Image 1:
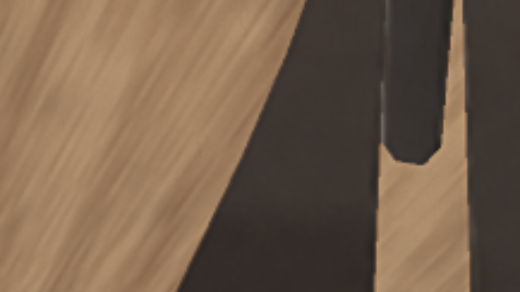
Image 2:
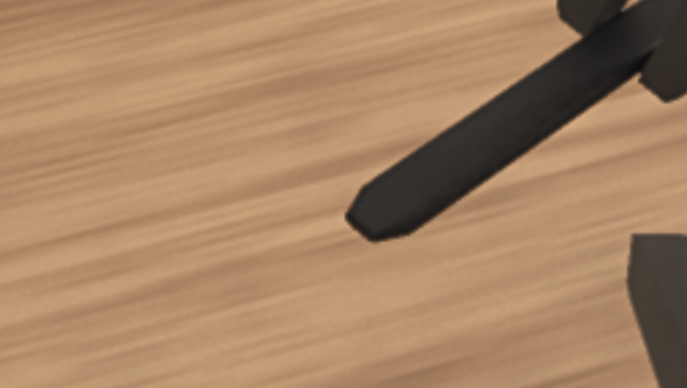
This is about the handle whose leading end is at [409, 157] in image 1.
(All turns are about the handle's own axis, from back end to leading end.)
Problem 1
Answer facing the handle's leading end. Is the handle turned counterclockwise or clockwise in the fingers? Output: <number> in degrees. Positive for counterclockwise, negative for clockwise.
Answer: 9
